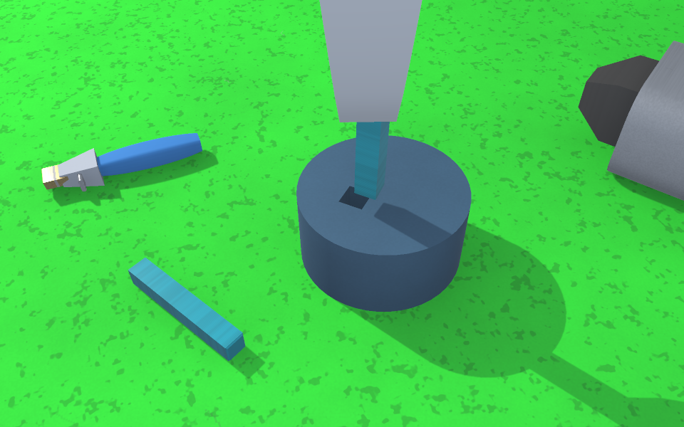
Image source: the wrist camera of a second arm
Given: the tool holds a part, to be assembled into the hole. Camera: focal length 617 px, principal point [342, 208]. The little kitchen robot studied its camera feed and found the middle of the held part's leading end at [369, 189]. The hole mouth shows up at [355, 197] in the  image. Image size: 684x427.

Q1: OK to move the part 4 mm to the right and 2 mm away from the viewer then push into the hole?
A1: Not yet. That move goes the wrong way. Swing the part's upper end 4.5 deg away from the viewer, pivoting on its tip. Shift the part 4 mm to the left and 2 mm away from the viewer. Then push it straight in.

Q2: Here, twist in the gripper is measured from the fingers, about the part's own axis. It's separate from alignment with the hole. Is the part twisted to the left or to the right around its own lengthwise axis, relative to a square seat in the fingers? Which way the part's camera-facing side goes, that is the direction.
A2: left

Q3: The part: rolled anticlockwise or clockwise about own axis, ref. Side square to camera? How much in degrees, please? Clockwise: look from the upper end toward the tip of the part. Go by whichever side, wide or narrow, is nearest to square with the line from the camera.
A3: 20.4 deg clockwise

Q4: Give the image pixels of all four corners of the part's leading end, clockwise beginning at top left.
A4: [364, 180], [382, 186], [374, 199], [356, 193]

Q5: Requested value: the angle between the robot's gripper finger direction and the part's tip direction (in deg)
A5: 9.1

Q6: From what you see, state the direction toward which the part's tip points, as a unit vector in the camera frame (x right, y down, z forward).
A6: [-0.01, 0.65, 0.76]

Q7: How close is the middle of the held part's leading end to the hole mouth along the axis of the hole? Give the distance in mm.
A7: 6 mm

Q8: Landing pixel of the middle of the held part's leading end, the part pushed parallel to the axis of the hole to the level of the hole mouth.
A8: [368, 202]
